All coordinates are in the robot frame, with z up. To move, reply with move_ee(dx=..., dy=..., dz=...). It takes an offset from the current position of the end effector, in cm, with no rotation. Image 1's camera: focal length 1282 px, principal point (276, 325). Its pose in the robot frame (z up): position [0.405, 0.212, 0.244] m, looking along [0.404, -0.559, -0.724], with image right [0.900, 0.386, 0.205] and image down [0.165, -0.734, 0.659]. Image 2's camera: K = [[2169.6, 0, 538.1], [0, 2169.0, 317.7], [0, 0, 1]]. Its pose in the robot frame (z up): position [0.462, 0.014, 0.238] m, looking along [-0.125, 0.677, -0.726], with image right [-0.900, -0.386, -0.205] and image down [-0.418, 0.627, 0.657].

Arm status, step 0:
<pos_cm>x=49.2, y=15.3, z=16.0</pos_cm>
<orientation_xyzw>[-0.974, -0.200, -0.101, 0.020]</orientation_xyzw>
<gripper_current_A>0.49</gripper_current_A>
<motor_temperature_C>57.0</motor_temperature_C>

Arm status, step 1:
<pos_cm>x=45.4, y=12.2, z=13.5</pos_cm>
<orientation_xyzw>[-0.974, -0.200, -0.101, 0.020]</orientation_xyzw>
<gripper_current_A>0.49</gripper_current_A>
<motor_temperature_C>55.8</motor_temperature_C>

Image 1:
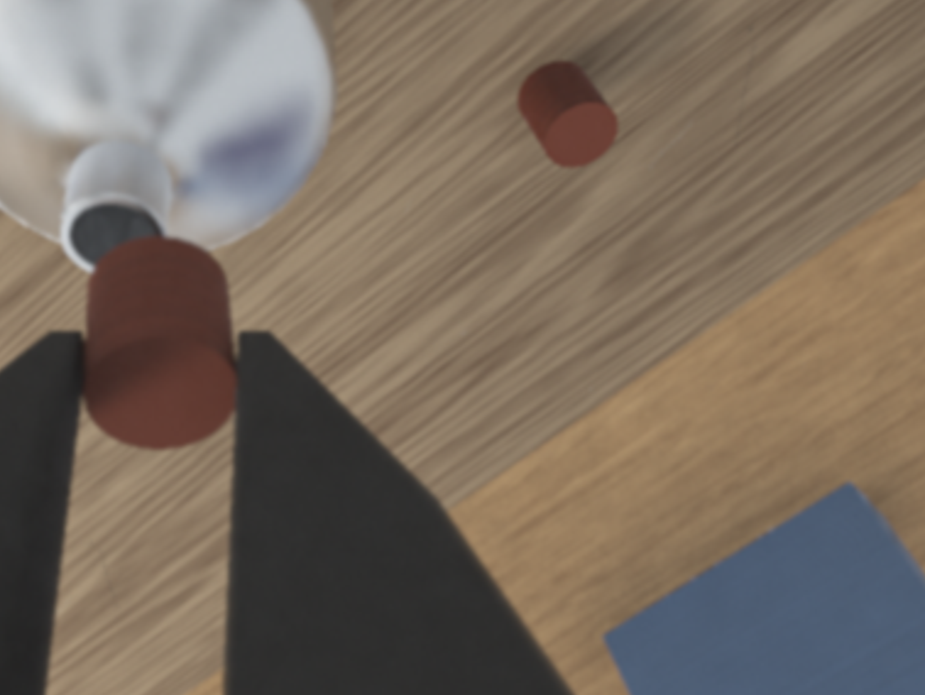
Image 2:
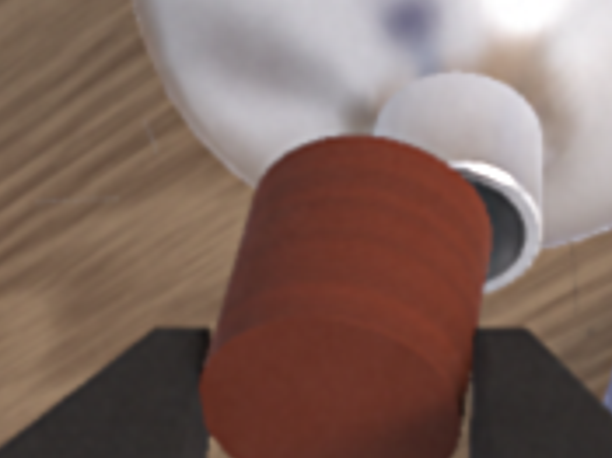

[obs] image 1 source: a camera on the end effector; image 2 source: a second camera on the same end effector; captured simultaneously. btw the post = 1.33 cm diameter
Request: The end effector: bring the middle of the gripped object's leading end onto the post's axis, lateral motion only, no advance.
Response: move_ee(dx=-0.7, dy=0.2, dz=-0.1)
